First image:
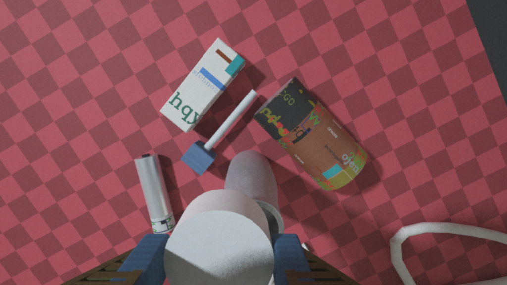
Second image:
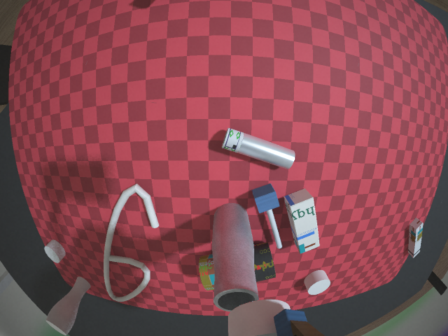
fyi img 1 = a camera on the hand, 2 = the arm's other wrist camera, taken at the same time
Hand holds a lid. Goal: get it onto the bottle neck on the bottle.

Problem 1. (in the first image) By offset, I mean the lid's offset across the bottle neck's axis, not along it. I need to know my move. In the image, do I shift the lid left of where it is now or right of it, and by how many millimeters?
Right of it, 9.5 mm
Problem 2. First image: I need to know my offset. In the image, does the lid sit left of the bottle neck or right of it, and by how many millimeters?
Left of it, 9.5 mm
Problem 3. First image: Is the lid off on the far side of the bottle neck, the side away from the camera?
No
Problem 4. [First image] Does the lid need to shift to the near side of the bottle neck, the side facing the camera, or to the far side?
far
